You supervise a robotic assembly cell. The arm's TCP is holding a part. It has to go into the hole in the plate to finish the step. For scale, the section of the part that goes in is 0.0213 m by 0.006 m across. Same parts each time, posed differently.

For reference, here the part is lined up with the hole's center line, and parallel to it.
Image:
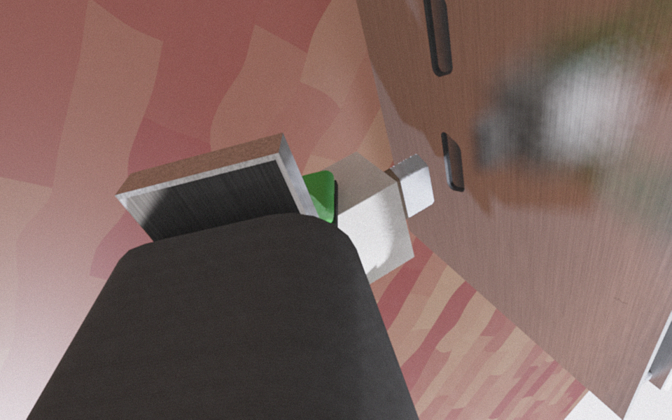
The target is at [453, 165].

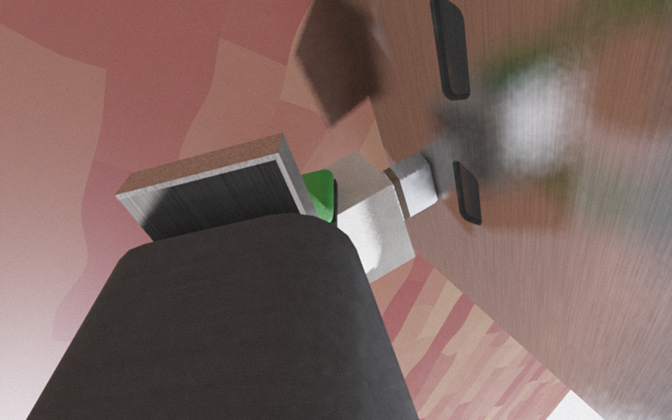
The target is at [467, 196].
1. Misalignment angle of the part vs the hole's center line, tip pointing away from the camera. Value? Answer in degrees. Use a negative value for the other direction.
-4
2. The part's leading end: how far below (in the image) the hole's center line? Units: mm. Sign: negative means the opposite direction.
-12
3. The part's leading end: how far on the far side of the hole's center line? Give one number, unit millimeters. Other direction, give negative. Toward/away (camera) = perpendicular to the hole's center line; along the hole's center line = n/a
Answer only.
14
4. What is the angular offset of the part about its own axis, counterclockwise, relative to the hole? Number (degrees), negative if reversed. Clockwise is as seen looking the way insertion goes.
3

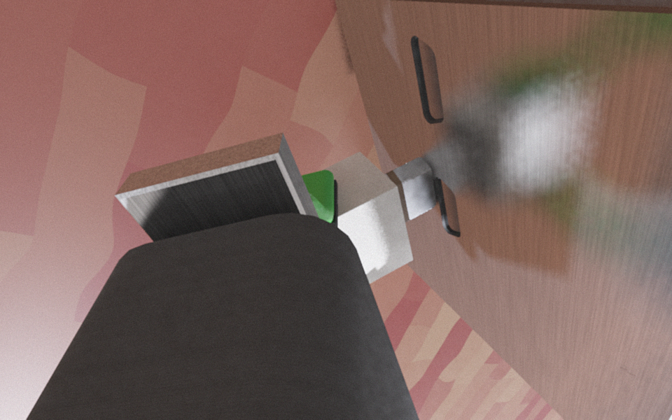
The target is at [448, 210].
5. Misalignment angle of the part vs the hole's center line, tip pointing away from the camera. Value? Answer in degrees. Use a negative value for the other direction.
-2
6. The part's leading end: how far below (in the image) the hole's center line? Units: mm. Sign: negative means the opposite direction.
-11
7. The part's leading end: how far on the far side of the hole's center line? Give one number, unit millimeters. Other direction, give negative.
1
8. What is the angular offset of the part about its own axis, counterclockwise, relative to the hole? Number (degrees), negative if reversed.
-3

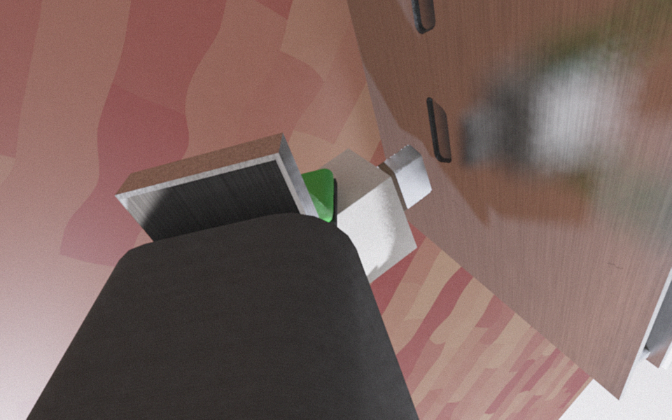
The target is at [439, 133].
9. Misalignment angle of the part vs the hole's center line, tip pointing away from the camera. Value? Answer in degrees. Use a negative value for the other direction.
-2
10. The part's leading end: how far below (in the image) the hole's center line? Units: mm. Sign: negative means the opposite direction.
8
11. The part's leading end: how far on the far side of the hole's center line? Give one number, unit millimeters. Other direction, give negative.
6
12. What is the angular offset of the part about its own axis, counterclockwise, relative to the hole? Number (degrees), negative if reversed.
0

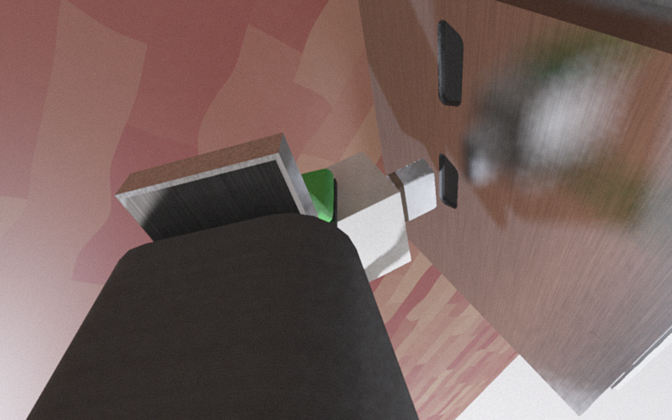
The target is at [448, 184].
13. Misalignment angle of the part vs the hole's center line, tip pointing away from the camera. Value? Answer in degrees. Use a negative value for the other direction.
-3
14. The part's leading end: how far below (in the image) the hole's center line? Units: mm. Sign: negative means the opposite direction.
-3
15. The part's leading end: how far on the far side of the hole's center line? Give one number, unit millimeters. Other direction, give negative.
-5
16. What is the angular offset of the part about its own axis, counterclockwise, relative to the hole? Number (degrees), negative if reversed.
4

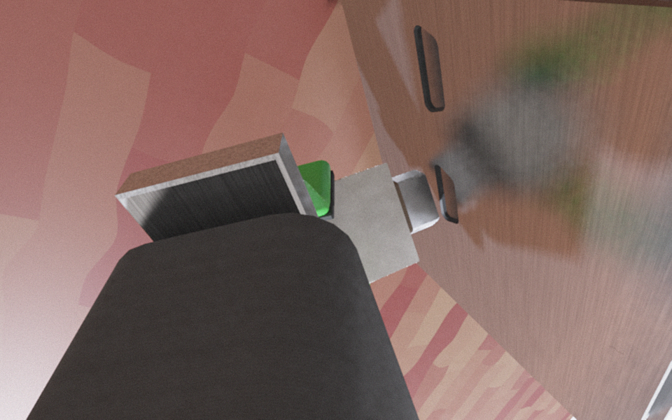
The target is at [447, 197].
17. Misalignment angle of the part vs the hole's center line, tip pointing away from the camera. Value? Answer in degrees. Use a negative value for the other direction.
6
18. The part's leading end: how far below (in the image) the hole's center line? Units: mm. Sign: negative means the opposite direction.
-4
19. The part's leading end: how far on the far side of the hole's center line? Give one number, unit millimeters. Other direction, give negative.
4
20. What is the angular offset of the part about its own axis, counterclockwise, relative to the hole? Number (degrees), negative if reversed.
32

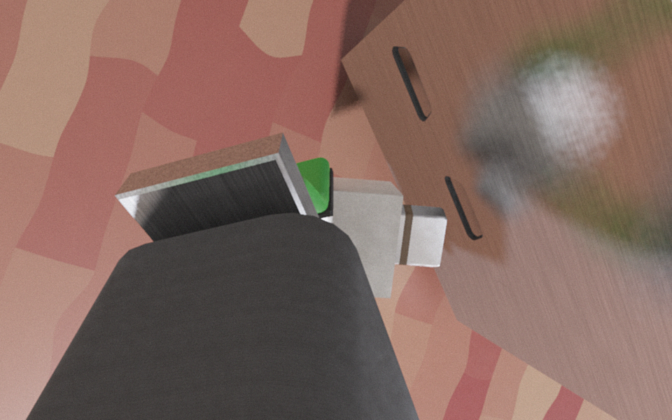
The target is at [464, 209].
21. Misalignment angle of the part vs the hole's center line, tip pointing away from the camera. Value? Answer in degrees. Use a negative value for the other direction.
-3
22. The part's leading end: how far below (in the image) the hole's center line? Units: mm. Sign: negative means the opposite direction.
5
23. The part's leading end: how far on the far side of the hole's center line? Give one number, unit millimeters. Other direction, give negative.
2
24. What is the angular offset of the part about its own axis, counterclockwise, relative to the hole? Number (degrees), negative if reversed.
-5

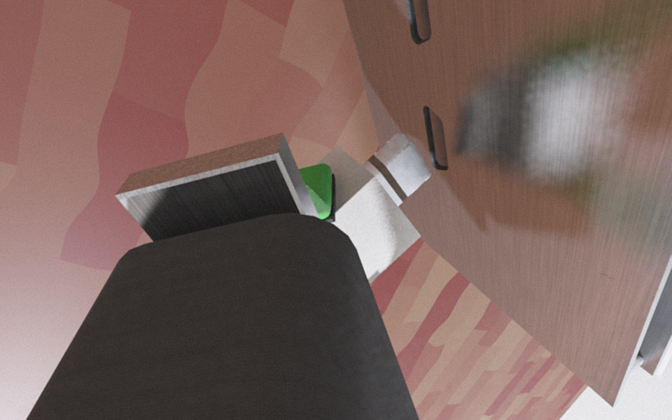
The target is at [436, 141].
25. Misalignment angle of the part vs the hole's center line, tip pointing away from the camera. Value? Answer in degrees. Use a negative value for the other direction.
-12
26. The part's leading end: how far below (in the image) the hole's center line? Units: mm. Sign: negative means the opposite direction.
1
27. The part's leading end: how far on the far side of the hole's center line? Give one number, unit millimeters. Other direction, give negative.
-2
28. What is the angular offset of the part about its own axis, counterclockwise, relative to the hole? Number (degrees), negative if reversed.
0
